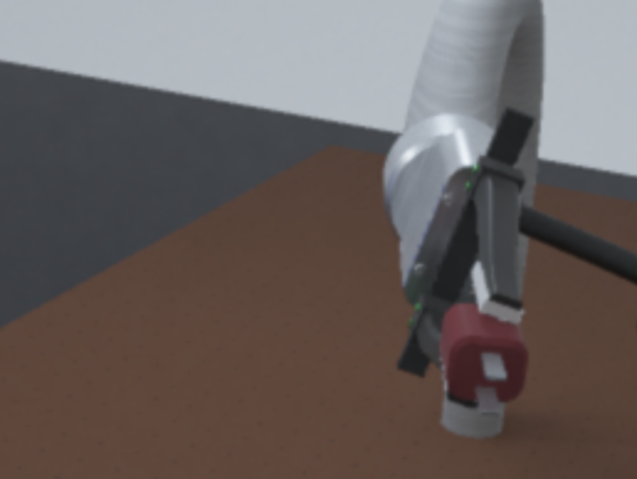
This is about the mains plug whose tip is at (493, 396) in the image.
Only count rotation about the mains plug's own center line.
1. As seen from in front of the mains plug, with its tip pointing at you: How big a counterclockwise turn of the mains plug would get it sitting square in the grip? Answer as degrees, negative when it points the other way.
-14.6
